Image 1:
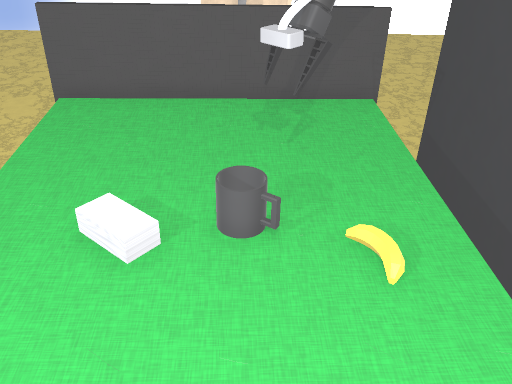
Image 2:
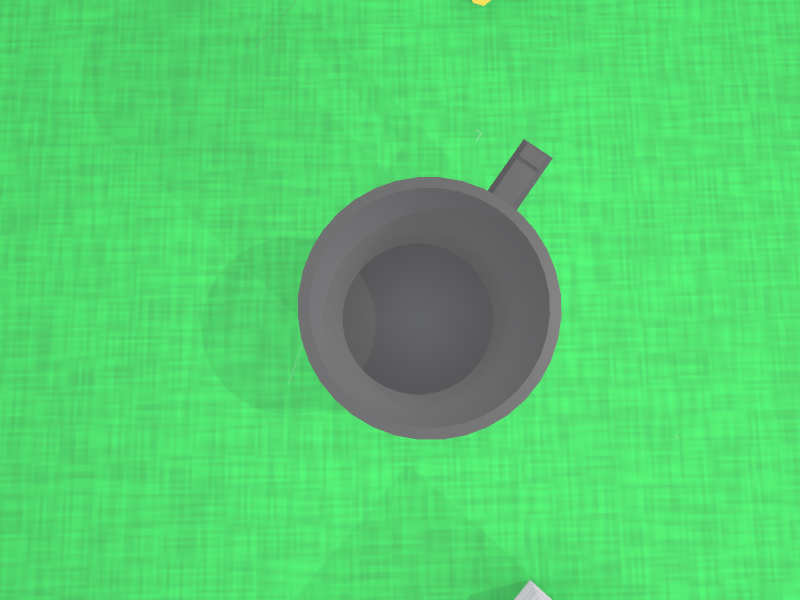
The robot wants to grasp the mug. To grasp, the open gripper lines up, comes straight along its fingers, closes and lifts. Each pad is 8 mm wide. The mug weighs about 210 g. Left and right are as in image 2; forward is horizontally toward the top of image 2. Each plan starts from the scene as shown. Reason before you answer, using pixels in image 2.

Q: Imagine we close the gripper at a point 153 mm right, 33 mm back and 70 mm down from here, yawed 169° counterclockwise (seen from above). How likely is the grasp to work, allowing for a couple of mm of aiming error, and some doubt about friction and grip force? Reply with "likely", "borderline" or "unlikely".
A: Open fingertips: [258, 248] and [471, 129]
Their height above the table: 94 mm
Way in: clear.
Between the pads: nothing. They close 8 mm short of it.
Answer: unlikely

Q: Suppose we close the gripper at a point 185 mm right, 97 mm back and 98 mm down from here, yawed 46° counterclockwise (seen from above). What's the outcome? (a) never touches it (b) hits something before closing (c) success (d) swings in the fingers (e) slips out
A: Open fingertips: [460, 504] and [470, 293]
Their height above the table: 66 mm
Way in: clear.
The fingers overlap it by 24 mm from their tips.
Width at the pads: 7 mm
Once gripped, the pads press on it head-on.
Weight: about 210 g
Center of mass: [429, 302]
The pads can hold that.
Answer: c

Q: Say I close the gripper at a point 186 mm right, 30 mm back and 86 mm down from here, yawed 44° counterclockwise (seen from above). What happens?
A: Open fingertips: [461, 301] and [478, 91]
Their height above the table: 78 mm
Way in: clear.
The fingers overlap it by 10 mm from their tips.
Width at the pads: 5 mm
Once gripped, the pads press on it about 5° from head-on.
Weight: about 210 g
Center of mass: [429, 302]
The pads can hold that.
Answer: It's held firmly, and lifts cleanly.

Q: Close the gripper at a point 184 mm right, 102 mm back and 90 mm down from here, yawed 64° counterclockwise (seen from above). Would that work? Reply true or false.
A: Open fingertips: [438, 310] and [497, 528]
Their height above the table: 74 mm
Way in: clear.
The fingers overlap it by 15 mm from their tips.
Width at the pads: 3 mm
Once gripped, the pads press on it about 10° from head-on.
Weight: about 210 g
Center of mass: [429, 302]
The pads can hold that.
Answer: true

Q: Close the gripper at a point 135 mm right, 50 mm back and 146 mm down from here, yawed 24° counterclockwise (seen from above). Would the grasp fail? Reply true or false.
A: Open fingertips: [304, 350] and [372, 210]
Their height above the table: 18 mm
Way in: clear.
The fingers overlap it by 5 mm from their tips.
They meet a corner or a slope.
That's too steep for friction to hold.
Answer: true
